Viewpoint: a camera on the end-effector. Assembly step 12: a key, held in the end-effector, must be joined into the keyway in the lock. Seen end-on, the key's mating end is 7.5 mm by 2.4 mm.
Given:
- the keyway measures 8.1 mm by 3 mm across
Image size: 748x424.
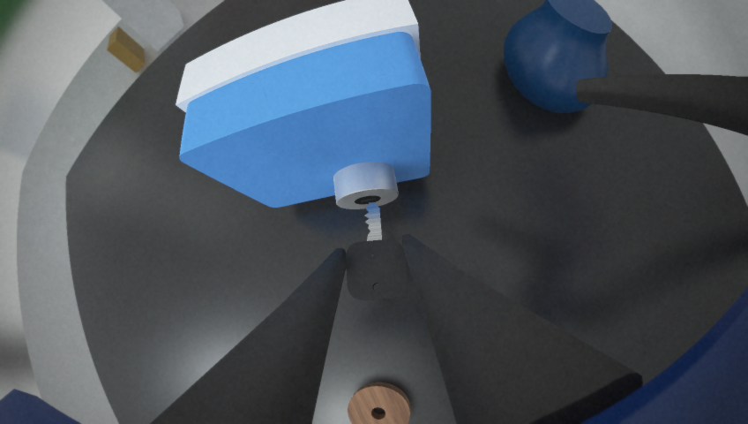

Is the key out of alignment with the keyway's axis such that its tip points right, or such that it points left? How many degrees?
Right, 5°
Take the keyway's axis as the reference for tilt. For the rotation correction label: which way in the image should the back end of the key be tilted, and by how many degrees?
Right, 5°
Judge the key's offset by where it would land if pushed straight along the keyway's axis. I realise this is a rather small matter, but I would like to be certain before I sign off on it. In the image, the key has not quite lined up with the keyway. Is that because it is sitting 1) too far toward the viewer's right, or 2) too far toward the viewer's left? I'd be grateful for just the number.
1
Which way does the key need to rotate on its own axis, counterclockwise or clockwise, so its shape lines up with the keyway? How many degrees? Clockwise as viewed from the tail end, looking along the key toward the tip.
Hard to tell from this view: somewhere between 0° and 31° counterclockwise. A closer look or another angle would help.
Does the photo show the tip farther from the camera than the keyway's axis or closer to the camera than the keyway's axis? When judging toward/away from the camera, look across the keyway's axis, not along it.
Closer
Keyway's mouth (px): x=367, y=200
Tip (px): x=371, y=203
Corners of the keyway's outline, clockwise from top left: x=359, y=200, x=374, y=197, x=375, y=199, x=360, y=202
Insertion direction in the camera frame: [-0.15, -0.96, 0.25]
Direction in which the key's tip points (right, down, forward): [-0.07, -0.95, 0.32]
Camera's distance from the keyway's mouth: 14.5 cm
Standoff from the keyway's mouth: 3.7 mm
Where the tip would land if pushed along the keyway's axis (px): x=370, y=196
